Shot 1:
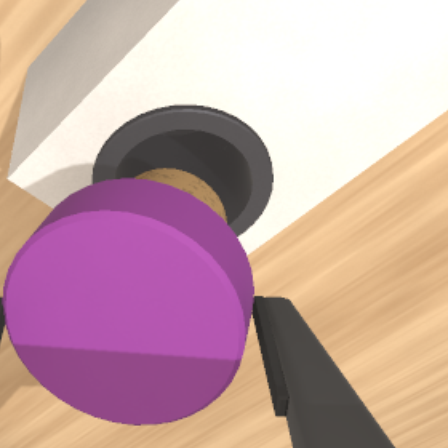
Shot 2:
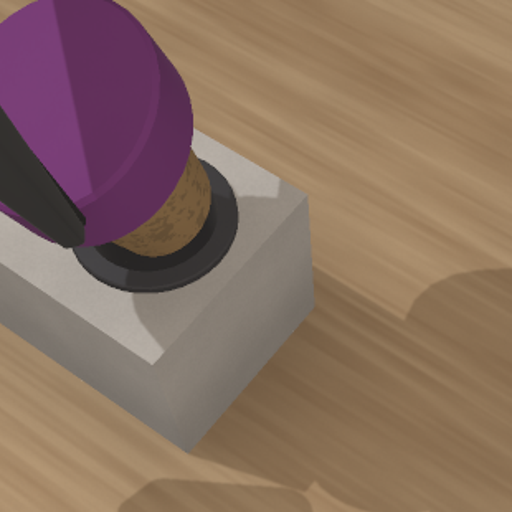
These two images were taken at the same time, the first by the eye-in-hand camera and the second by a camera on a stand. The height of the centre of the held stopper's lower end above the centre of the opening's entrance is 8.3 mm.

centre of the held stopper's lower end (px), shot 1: (169, 223)
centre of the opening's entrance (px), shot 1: (182, 188)
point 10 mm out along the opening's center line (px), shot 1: (184, 217)
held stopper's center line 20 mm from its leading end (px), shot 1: (150, 263)
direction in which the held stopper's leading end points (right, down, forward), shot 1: [0.22, -0.50, 0.84]
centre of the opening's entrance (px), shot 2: (152, 216)
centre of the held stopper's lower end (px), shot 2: (159, 202)
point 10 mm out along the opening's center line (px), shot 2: (143, 188)
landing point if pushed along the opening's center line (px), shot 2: (166, 225)
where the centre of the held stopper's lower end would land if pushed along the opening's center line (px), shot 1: (168, 200)
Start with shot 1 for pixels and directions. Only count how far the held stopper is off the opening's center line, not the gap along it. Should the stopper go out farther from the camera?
No
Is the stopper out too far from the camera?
Yes
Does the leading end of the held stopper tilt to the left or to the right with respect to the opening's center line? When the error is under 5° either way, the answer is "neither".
right
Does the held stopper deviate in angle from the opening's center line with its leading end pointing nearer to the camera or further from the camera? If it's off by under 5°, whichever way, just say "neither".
further
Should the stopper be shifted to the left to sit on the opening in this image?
No
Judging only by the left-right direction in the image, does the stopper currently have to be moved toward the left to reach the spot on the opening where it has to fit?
No
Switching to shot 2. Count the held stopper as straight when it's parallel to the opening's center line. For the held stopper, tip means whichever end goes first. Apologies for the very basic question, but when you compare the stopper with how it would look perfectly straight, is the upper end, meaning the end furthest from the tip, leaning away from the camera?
No
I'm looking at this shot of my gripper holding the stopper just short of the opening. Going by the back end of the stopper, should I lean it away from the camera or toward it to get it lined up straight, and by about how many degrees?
Away from the camera, 10°
